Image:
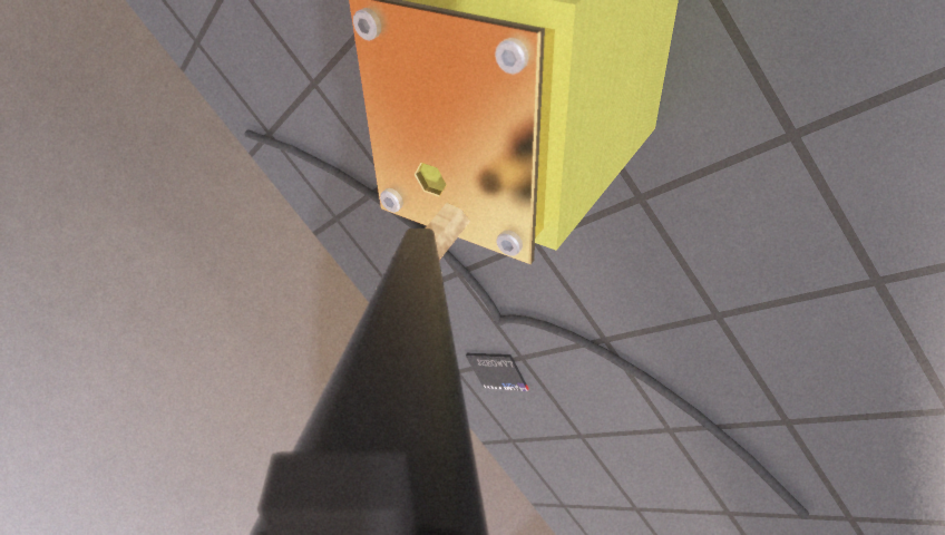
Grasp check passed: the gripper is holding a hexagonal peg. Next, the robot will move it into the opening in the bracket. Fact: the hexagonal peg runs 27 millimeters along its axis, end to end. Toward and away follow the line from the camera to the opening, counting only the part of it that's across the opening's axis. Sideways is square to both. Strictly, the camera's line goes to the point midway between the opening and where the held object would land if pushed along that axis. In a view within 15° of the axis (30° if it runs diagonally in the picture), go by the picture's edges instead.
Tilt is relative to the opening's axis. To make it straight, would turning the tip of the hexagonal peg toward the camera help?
No
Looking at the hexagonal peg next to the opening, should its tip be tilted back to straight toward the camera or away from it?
Its tip should be tilted back away from the camera.
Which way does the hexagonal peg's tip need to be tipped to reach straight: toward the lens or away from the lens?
Away from the lens, by 15°.
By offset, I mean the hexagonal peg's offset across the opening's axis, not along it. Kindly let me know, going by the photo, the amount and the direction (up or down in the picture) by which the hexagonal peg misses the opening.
Down, 10.5 mm
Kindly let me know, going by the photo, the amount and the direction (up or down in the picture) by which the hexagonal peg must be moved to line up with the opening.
Up, 10.5 mm
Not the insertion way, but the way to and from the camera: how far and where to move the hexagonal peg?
7.7 mm farther from the camera
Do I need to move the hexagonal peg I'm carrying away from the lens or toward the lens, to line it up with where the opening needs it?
I need to move it away from the lens.
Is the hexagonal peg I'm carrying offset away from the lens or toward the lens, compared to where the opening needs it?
It's offset toward the lens.
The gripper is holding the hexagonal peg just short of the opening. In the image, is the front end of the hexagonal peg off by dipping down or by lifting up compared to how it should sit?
up
